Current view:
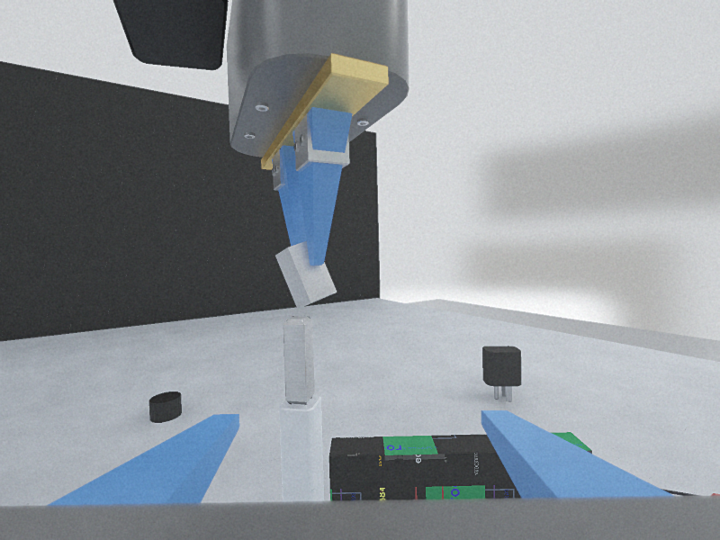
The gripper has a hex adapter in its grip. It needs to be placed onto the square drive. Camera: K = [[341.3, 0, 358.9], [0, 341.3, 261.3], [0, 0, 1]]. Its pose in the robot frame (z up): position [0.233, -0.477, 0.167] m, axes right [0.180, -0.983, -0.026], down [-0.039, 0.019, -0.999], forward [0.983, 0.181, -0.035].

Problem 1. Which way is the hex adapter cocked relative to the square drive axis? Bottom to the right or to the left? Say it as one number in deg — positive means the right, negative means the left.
21

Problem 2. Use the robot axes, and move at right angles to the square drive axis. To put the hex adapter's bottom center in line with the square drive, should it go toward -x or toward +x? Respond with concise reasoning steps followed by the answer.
Move to the right ≈ -8.5 mm, along [0.33, -0.94, 0.00]
Move away from the viewer ≈ -10.0 mm, along [0.94, 0.33, 0.00]
x: -8.5 × 0.33 + -10.0 × 0.94 = -12.2 mm
Answer: -x

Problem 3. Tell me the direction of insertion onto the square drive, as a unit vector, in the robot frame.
[0.00, 0.00, -1.00]

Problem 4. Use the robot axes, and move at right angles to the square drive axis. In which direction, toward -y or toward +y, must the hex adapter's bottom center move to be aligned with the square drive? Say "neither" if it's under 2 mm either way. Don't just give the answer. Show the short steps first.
Move to the right ≈ -8.5 mm, along [0.33, -0.94, 0.00]
Move away from the viewer ≈ -10.0 mm, along [0.94, 0.33, 0.00]
y: -8.5 × -0.94 + -10.0 × 0.33 = 4.7 mm
Answer: +y

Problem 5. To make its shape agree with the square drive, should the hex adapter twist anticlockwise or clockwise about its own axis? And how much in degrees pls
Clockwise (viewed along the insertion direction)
Clockwise, 32°

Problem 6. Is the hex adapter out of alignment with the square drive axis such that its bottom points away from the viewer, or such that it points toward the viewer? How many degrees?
Toward, 9°

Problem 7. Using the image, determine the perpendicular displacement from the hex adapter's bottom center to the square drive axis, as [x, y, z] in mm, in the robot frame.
[-12.3, 4.8, 0.0]

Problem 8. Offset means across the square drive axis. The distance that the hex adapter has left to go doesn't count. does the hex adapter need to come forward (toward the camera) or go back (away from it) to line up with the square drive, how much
forward, 10.0 mm

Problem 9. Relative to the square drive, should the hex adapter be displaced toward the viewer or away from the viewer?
Toward the viewer

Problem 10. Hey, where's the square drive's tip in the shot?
x=297, y=317

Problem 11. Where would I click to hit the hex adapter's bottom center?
x=317, y=300

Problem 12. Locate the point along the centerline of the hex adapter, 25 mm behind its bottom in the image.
x=296, y=248

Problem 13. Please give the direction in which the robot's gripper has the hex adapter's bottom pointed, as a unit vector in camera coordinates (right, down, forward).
[0.39, 0.92, -0.05]

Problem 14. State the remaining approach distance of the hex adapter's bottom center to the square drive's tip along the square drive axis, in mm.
5.2 mm

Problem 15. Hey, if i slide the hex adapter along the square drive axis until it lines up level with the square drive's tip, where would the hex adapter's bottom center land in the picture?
x=318, y=312
